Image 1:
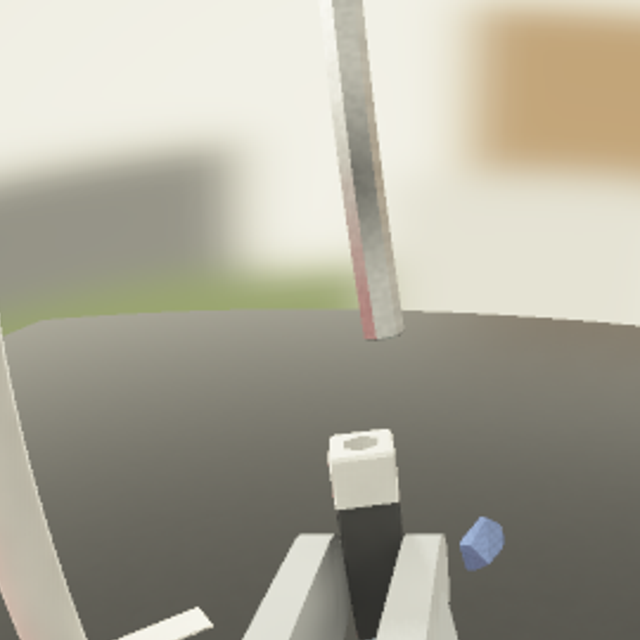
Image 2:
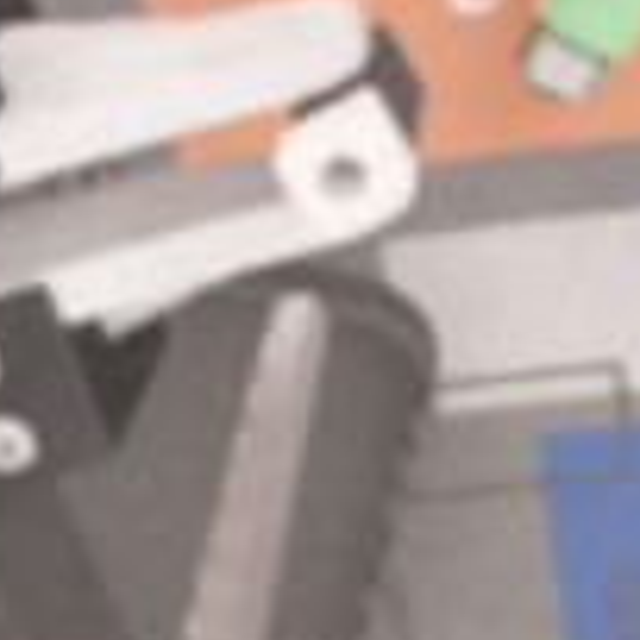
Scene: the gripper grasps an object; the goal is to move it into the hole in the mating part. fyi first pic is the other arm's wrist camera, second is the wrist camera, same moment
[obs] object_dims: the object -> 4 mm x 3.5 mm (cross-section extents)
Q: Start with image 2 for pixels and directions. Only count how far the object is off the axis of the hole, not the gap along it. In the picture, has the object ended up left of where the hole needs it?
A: Yes

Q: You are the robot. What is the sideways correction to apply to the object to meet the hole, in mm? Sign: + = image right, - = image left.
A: +1 mm

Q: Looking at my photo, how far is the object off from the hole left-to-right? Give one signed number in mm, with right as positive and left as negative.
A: -1 mm

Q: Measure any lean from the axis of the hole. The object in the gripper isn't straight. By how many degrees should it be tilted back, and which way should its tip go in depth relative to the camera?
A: 5°, tip toward the camera

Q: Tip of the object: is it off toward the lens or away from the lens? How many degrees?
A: Away from the lens, 5°

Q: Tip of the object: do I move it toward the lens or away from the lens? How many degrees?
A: Toward the lens, 5°

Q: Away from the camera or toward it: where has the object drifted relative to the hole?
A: Away from it
